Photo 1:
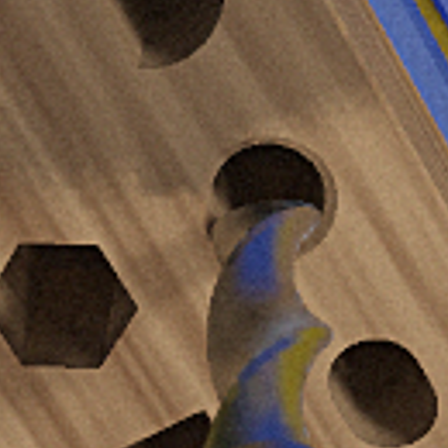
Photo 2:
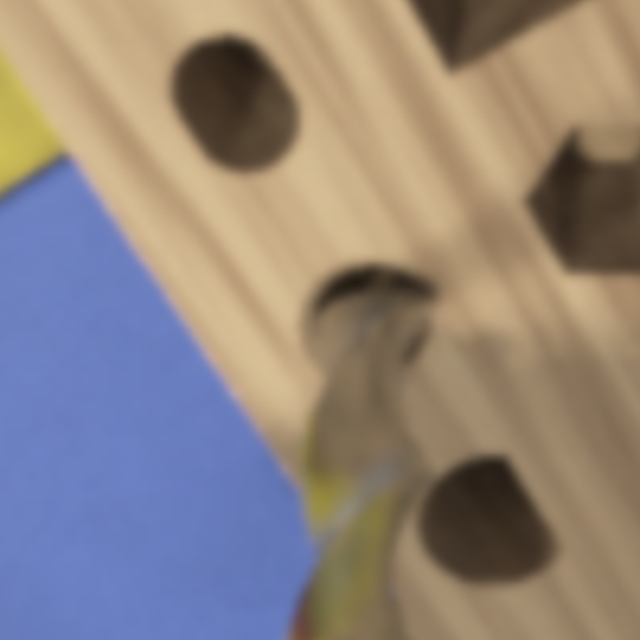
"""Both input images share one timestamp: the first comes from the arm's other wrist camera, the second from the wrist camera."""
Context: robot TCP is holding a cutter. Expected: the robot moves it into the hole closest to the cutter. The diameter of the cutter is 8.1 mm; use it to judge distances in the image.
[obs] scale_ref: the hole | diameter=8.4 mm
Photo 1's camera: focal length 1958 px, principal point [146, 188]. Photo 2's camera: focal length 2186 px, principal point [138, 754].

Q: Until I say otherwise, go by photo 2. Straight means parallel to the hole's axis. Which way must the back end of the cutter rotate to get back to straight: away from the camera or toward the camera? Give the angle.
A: Toward the camera, 2°
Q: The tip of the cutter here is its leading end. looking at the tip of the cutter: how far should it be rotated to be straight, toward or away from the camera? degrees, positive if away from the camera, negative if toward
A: +2°
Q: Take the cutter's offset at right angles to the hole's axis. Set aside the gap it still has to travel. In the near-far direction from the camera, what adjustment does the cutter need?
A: Move it farther from the camera.
